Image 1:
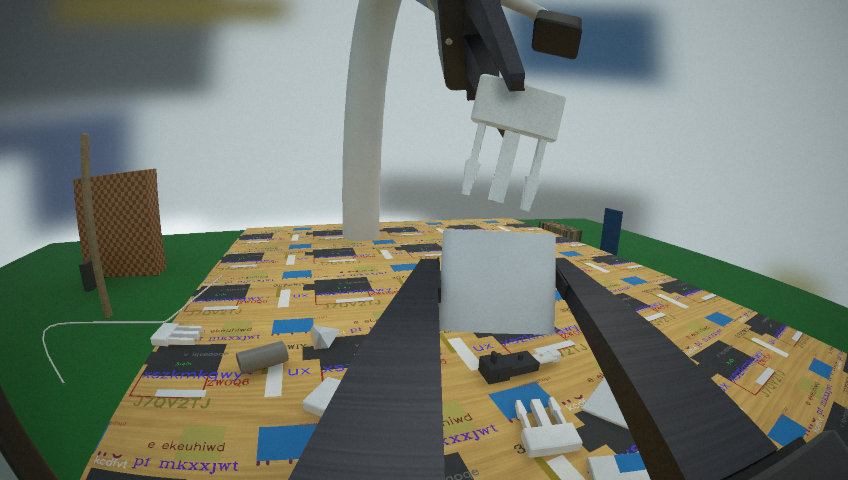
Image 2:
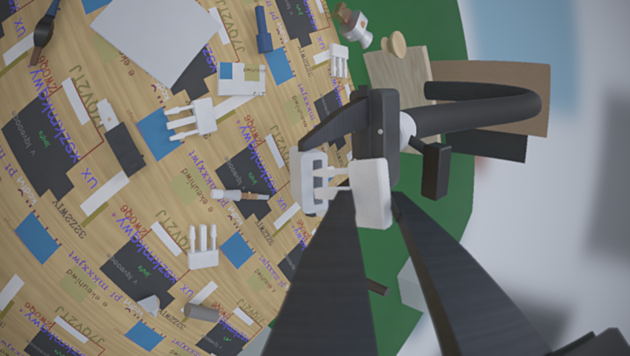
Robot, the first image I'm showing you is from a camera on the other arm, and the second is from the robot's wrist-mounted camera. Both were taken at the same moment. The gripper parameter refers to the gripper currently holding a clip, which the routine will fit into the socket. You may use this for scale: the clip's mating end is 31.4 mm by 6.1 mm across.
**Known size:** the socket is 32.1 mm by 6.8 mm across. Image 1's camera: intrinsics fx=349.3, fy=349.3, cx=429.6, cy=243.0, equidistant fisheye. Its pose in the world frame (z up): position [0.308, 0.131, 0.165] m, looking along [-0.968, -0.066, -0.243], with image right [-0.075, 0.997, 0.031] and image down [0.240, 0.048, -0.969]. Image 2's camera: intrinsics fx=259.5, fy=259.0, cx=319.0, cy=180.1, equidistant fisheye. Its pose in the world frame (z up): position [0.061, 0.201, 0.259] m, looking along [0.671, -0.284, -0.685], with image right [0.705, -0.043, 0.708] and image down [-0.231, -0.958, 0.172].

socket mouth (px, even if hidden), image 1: (500, 236)
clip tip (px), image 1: (495, 201)
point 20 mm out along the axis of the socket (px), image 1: (500, 187)
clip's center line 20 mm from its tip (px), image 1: (507, 154)
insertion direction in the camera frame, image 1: [-0.06, 0.98, -0.21]
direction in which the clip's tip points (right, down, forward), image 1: [-0.22, 0.94, 0.26]
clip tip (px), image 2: (317, 192)
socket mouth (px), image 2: (318, 182)
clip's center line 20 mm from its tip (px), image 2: (341, 193)
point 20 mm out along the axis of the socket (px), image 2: (328, 191)
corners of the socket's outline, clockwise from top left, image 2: (312, 160), (322, 159), (323, 203), (313, 205)
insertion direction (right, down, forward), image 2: [-0.32, -0.26, 0.91]
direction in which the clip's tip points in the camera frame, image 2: [-0.70, 0.02, 0.72]
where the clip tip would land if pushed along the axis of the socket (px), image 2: (309, 185)
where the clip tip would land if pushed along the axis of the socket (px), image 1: (494, 239)

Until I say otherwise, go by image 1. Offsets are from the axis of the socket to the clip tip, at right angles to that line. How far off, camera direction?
5.6 mm too far from the camera.

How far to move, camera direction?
5.6 mm toward the camera.

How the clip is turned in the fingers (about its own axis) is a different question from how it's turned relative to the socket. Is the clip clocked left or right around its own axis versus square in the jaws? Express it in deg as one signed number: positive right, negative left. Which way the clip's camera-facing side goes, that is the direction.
12

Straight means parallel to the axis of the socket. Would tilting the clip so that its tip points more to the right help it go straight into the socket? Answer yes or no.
yes

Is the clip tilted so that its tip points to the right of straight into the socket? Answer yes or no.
no

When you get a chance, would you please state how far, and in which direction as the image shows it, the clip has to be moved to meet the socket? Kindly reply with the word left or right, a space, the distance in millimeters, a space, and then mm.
right 2.2 mm

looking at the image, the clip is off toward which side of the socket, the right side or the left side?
the left side

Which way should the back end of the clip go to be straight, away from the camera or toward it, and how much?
Away from the camera, 26 degrees.

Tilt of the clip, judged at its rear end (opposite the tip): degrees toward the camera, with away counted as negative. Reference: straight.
26°

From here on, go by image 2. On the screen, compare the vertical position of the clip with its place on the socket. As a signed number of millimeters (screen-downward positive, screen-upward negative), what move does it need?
-1.7 mm
